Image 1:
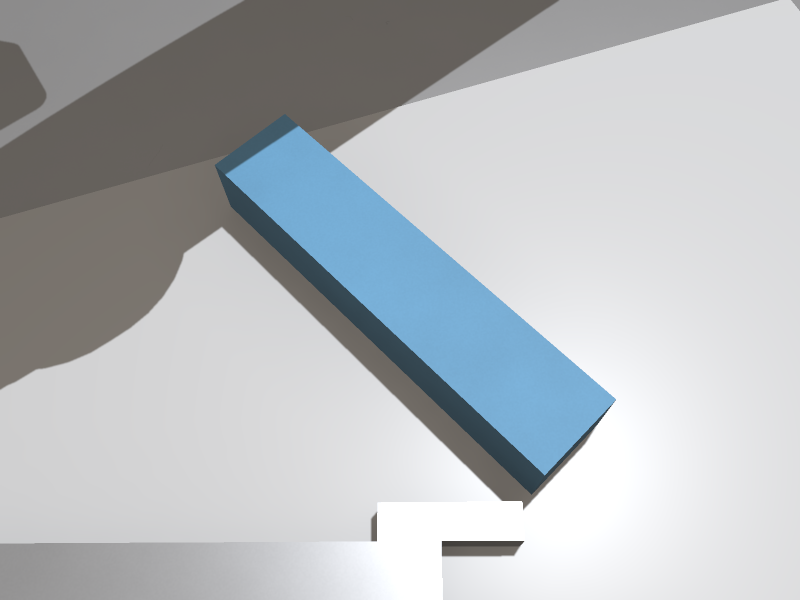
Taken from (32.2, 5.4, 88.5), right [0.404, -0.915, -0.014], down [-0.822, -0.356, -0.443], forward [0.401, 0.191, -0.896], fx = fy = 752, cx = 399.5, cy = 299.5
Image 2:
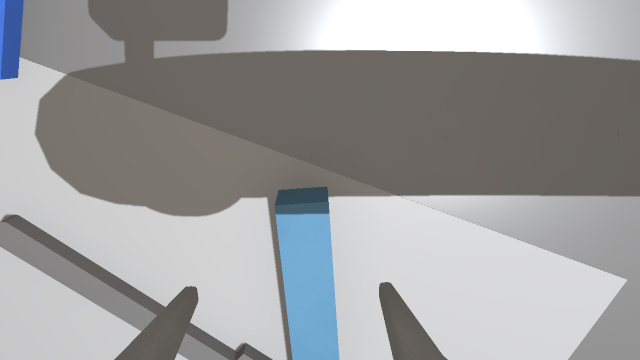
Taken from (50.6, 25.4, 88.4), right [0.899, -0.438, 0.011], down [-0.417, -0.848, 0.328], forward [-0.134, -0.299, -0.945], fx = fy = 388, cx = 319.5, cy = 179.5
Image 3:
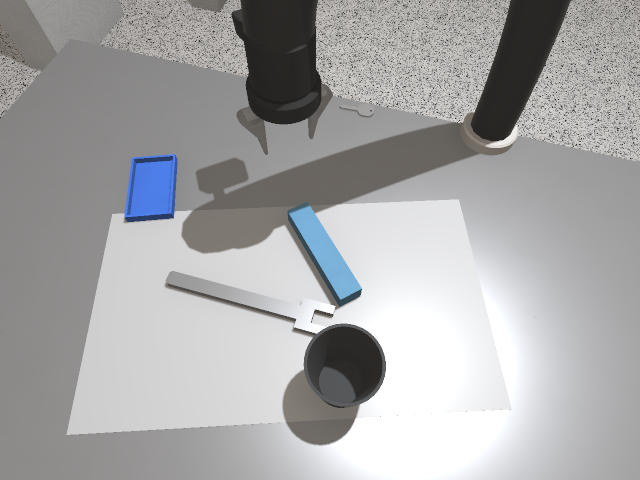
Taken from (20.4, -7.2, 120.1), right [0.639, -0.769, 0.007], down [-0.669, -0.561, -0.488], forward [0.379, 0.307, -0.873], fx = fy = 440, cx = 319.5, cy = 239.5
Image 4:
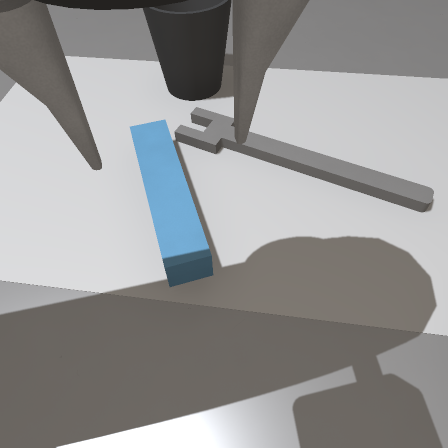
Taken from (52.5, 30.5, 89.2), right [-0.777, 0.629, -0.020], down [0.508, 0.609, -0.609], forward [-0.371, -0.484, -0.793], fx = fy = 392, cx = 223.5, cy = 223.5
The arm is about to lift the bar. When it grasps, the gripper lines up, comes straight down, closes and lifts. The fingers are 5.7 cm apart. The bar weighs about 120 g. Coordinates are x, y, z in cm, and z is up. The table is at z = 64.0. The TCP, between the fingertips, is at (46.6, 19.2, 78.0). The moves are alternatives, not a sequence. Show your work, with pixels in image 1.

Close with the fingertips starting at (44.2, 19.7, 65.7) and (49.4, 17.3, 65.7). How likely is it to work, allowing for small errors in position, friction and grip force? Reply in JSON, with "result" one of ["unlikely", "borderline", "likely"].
Open fingertips: (186, 169) and (307, 90)
Their height above the table: 1.7 cm
Way in: clear.
Between the pads: nothing. They close 0.8 cm to the side of it.
Answer: {"result": "unlikely"}

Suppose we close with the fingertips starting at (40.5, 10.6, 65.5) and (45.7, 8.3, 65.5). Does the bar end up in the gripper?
Open fingertips: (365, 346) and (488, 246)
Their height above the table: 1.5 cm
Way in: clear.
The fingers overlap it by 1.1 cm from their tips.
Width at the pads: 3.3 cm
Once gripped, the pads press on it head-on.
Weight: about 120 g
Center of mass: (399, 290), 0.9 cm horizontally from the middle of where it's gripped
The pads can hold that.
Answer: Yes.

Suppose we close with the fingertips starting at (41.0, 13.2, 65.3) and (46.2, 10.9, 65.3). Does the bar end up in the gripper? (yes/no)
Open fingertips: (305, 308) and (426, 213)
Their height above the table: 1.3 cm
Way in: clear.
The fingers overlap it by 1.3 cm from their tips.
Width at the pads: 3.2 cm
Once gripped, the pads press on it head-on.
Weight: about 120 g
Center of mass: (399, 290), 1.7 cm horizontally from the middle of where it's gripped
The pads can hold that.
Answer: yes

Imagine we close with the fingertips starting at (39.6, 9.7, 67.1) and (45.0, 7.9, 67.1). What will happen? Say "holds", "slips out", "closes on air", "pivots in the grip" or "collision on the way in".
Open fingertips: (377, 364) and (496, 244)
Their height above the table: 3.1 cm
Way in: clear.
Between the pads: nothing. They close 0.4 cm short of it.
Answer: closes on air
